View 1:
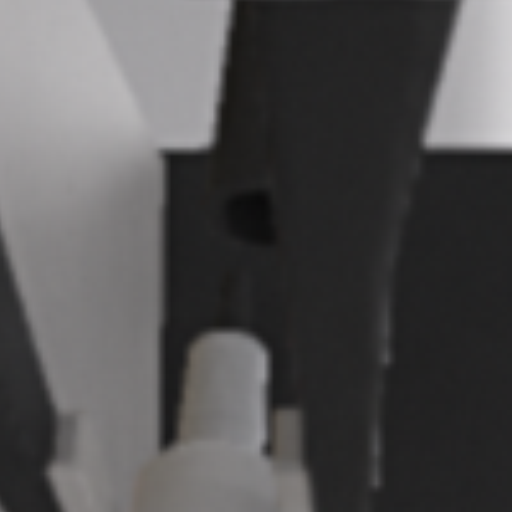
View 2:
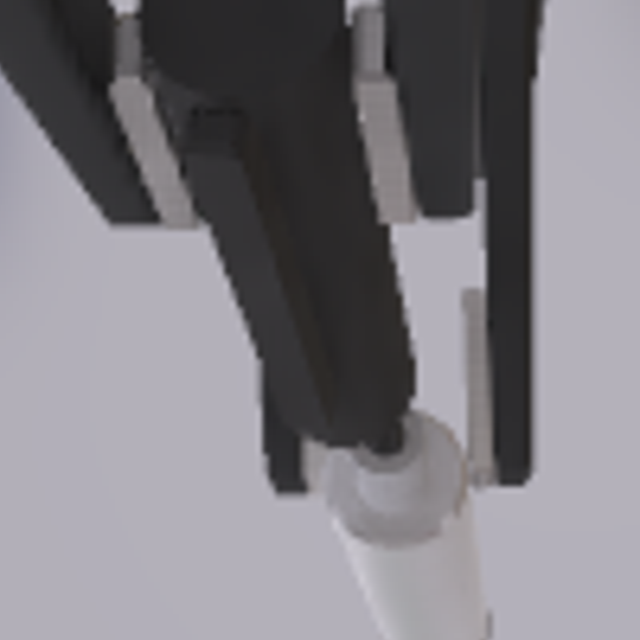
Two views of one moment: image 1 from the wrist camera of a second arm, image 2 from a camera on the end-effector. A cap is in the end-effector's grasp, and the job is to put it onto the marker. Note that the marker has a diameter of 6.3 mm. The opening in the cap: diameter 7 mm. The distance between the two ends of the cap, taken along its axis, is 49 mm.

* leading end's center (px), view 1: (262, 219)
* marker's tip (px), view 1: (235, 277)
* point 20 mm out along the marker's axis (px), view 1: (254, 103)
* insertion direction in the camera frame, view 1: [-0.01, 0.88, -0.48]
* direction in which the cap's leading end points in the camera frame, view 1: [-0.03, 0.91, -0.41]
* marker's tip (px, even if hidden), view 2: (377, 407)
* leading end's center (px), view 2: (345, 381)
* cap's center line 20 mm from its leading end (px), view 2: (310, 259)
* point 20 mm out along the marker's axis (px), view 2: (353, 316)
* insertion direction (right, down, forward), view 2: [-0.02, 0.31, 0.95]
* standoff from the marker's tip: 6.1 mm
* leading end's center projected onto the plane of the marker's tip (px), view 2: (353, 406)
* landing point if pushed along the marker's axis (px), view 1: (257, 276)
